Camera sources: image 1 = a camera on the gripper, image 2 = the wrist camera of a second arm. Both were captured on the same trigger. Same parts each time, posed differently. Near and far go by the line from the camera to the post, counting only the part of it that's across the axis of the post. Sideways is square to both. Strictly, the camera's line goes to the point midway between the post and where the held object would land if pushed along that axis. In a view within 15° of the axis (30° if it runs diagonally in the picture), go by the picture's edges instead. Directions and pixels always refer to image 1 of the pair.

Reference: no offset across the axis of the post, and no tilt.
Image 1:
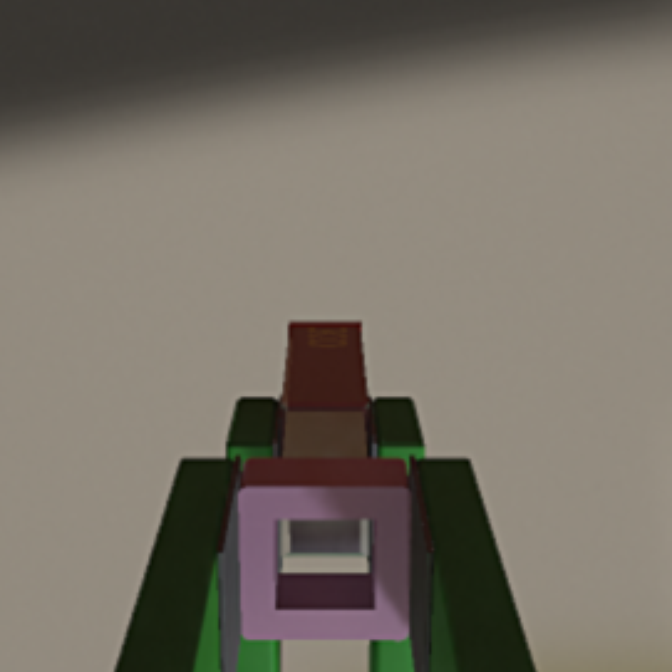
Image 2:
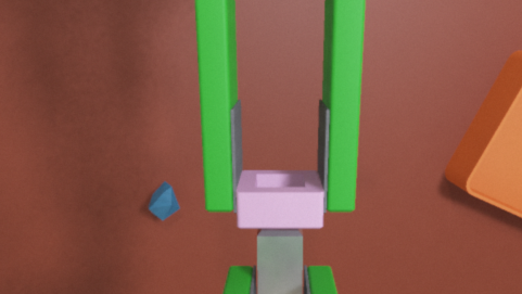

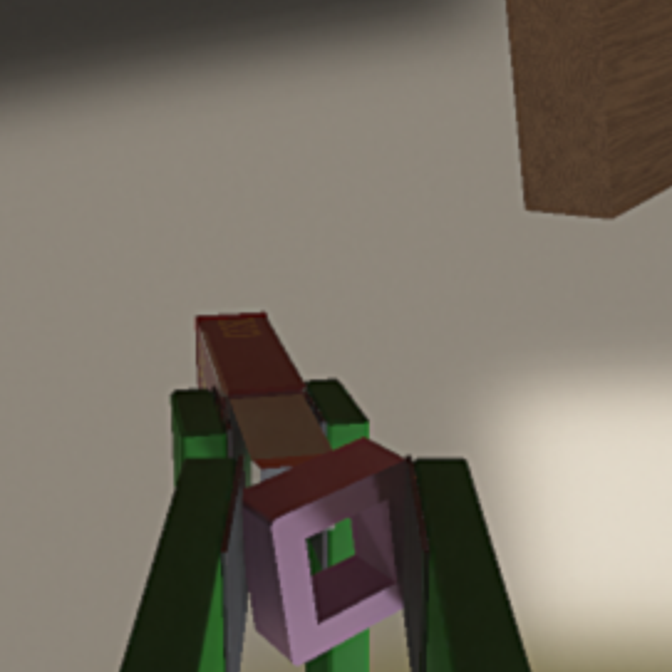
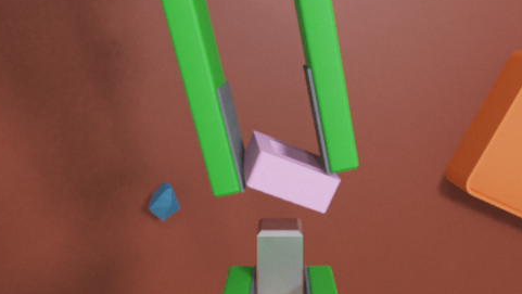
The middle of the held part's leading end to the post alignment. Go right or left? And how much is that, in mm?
0 mm

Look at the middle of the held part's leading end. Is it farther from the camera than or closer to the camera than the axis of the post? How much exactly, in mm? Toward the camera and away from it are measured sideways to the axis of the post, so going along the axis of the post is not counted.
0 mm

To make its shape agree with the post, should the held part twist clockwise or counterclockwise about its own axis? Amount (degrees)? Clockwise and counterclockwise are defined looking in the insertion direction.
8° clockwise

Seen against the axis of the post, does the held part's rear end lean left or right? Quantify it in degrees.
21° right

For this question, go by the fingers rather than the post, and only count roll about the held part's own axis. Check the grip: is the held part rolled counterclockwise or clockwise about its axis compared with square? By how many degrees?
8° counterclockwise

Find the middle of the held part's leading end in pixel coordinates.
(311, 532)

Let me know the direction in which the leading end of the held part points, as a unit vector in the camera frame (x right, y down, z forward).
[-0.56, -0.24, 0.79]

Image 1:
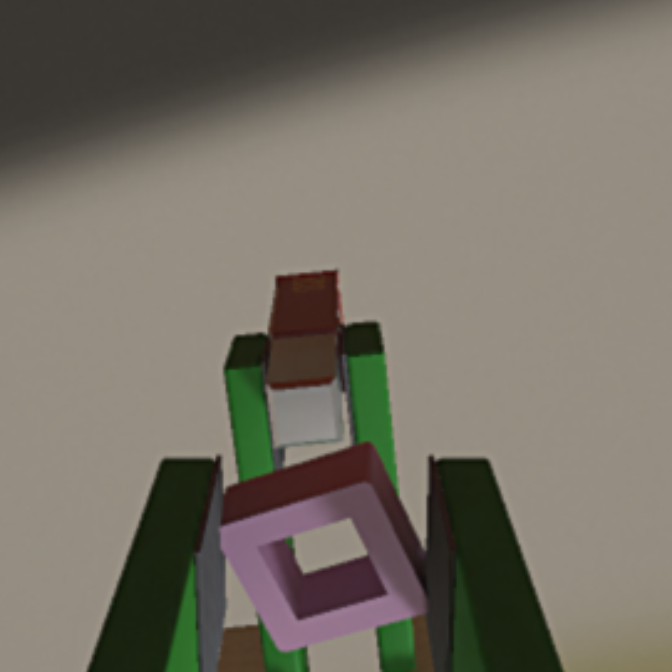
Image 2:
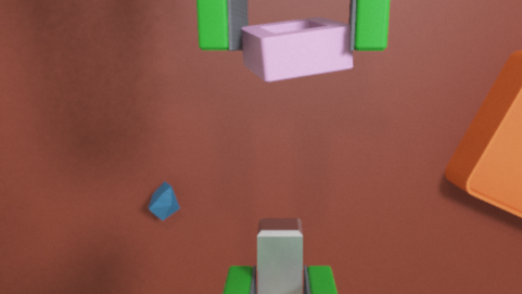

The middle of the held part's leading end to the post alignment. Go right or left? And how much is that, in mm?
4 mm left

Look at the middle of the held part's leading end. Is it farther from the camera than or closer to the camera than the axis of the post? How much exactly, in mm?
0 mm

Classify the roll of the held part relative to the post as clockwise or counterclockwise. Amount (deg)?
17° counterclockwise

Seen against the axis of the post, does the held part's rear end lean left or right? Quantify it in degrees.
4° left

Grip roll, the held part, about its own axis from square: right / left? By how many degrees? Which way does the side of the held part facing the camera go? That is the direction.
23° left

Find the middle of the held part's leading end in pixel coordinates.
(328, 525)

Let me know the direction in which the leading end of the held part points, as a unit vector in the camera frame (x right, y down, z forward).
[0.08, -0.45, 0.89]
